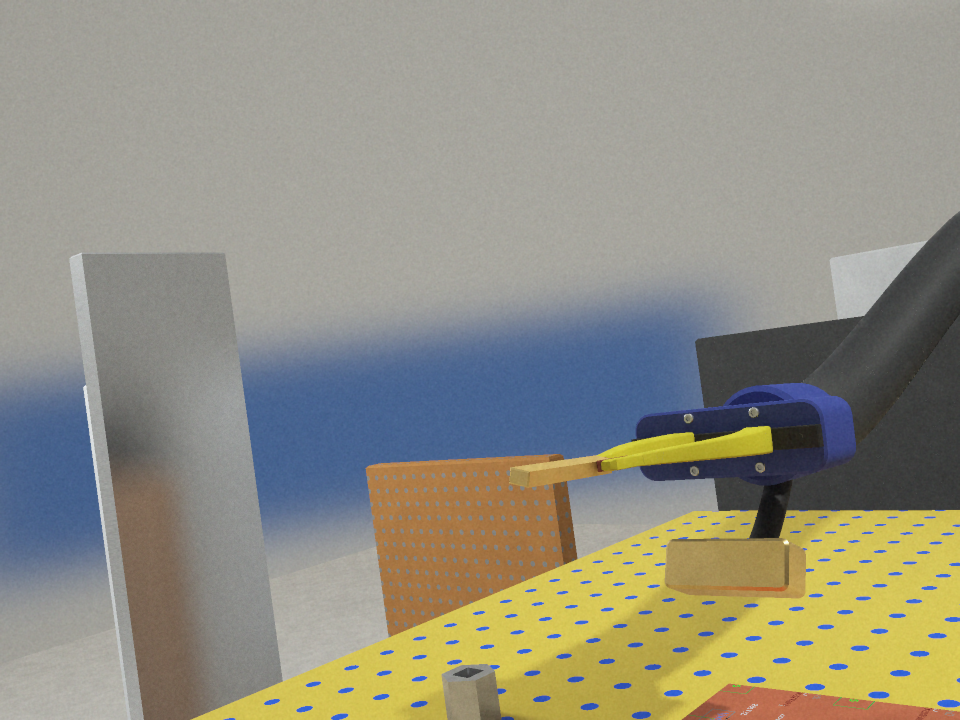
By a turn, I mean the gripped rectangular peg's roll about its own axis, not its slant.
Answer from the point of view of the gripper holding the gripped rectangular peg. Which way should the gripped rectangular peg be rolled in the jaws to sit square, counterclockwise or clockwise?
Clockwise
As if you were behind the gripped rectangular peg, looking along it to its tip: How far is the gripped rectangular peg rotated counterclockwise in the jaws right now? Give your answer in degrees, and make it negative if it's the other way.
+13.5
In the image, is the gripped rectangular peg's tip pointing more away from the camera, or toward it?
Toward
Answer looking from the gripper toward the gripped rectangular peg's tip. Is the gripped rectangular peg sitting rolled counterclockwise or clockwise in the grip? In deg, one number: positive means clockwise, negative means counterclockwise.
-13.5
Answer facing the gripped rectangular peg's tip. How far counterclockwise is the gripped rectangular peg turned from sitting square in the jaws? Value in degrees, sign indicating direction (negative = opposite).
-13.5
